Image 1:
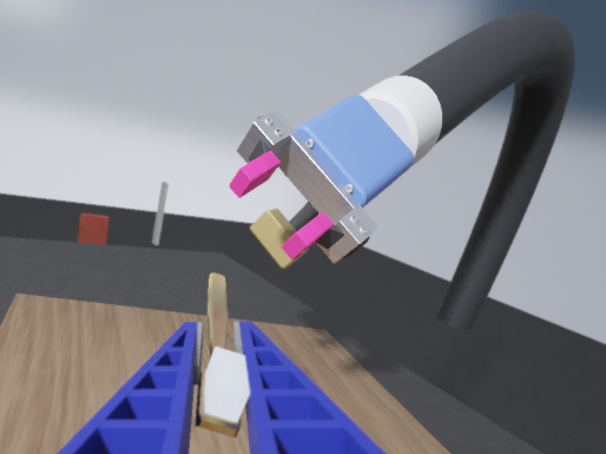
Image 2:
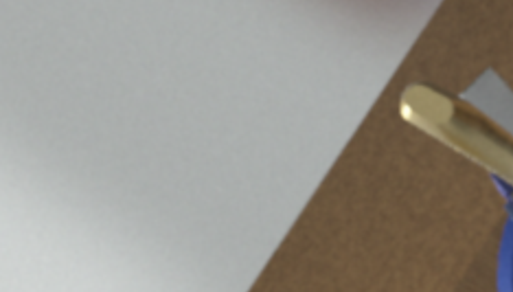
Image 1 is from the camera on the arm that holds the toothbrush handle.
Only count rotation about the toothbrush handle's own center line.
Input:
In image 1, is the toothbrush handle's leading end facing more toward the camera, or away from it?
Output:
Away

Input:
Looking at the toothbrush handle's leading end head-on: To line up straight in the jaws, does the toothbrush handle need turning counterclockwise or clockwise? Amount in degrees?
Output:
Clockwise, 19°

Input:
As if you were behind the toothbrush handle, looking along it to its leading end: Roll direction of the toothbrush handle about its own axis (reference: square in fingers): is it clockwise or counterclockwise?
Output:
Clockwise

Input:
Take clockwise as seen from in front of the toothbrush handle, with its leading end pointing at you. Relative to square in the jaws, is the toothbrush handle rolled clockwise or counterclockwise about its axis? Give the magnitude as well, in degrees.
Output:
Counterclockwise, 19°
